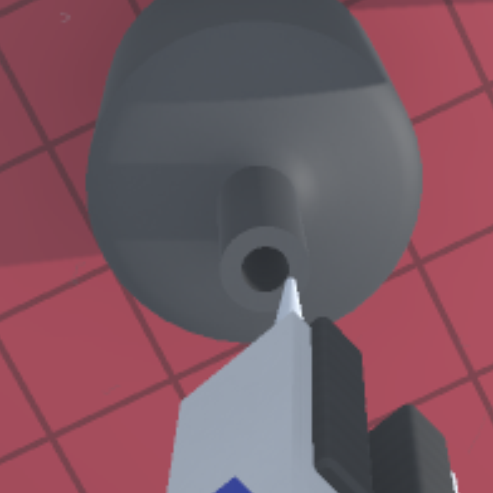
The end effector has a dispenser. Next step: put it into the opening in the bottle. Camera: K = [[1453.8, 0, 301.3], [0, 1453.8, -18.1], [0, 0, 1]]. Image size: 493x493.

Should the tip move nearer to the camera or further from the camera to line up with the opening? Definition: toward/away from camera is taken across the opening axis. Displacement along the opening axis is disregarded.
further
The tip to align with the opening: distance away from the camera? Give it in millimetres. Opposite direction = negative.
3.8
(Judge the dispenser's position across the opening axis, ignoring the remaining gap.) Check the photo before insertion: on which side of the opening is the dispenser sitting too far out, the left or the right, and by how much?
The right, 2.9 mm
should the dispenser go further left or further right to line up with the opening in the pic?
further left
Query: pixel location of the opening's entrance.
(265, 269)
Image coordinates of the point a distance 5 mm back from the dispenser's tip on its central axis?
(290, 301)
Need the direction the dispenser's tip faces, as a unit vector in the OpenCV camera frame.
[0.00, -0.23, 0.97]
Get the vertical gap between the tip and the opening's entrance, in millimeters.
14.5
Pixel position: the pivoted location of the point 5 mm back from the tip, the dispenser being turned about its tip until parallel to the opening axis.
(293, 299)
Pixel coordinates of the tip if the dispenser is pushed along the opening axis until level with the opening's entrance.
(283, 238)
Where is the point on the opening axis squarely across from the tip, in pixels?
(270, 316)
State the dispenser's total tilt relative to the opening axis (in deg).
5
